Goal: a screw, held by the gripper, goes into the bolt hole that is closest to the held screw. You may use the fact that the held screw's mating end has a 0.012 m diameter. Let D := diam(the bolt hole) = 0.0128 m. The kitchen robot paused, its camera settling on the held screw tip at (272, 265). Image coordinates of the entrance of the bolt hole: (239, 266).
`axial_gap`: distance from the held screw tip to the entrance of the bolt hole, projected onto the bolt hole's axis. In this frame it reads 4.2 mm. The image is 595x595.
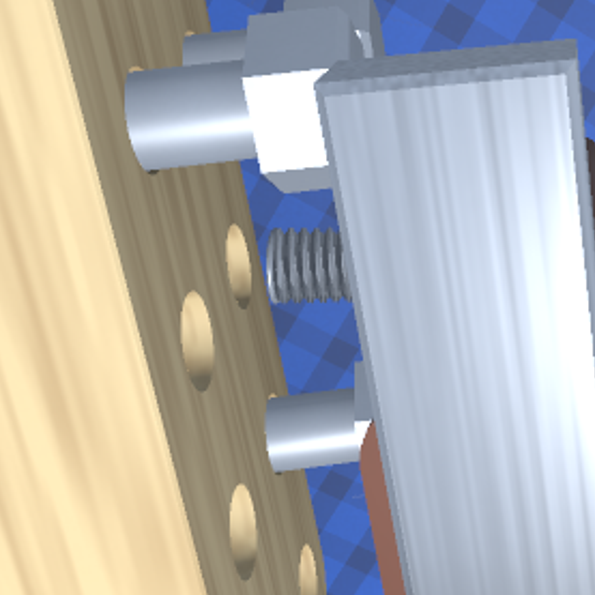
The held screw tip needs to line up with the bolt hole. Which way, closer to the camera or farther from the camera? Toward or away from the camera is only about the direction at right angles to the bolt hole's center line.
closer
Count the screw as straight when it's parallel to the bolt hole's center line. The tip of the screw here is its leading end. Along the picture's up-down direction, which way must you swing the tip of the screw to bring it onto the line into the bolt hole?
Downward
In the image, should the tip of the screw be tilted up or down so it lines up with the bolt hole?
down
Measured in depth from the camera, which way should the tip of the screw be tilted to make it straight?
Away from the camera
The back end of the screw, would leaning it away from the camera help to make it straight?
No
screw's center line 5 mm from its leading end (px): (306, 265)
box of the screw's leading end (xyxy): [265, 228, 279, 303]
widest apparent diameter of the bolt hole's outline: 86 px
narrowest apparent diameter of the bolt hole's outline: 22 px
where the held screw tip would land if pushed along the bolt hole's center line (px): (245, 269)
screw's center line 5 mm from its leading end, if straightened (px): (305, 261)
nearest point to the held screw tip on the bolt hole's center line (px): (267, 263)
